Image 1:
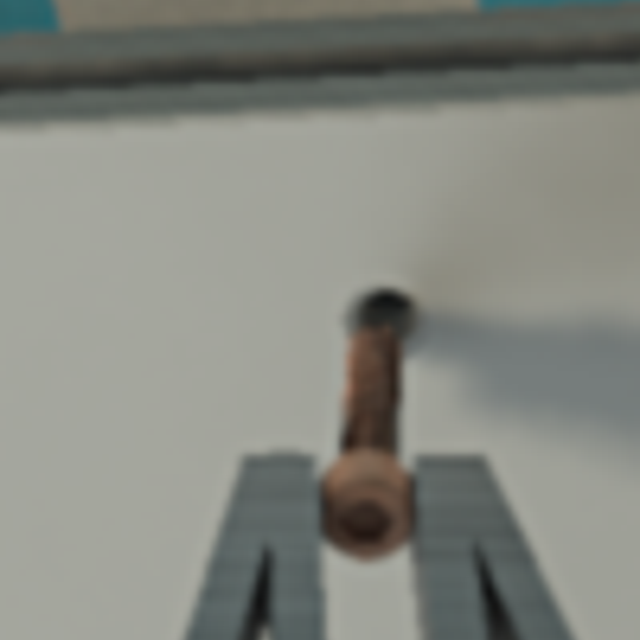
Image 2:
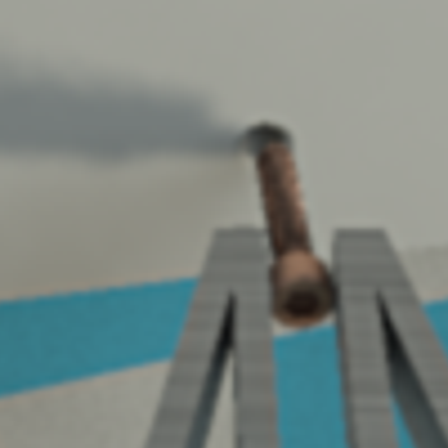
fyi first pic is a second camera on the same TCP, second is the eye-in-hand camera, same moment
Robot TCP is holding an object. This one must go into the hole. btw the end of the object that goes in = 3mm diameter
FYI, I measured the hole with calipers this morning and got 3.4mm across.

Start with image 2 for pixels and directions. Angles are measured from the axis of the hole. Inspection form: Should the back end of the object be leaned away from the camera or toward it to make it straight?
The back end should be leaned 3° away from the camera.

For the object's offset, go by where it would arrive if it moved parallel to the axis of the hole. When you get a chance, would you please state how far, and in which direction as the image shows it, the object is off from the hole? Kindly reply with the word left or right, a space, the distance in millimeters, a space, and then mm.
right 0.6 mm

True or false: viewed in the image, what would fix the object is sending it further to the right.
False

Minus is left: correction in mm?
-0.6 mm
